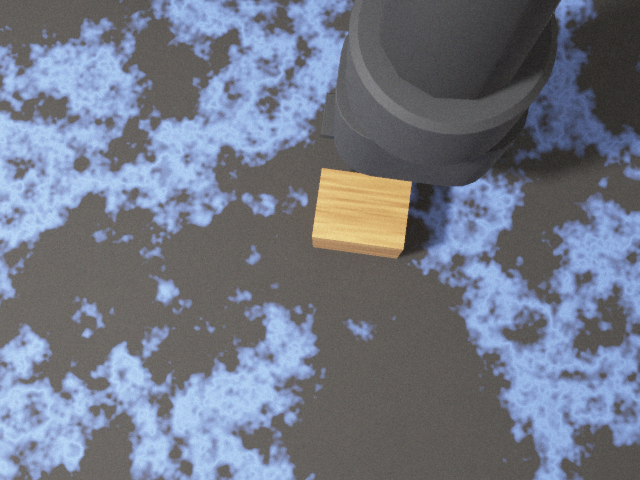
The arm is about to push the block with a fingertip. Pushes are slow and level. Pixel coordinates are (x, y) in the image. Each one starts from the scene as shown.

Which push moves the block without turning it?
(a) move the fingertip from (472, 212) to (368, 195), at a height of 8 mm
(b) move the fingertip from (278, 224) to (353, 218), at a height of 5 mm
(b)
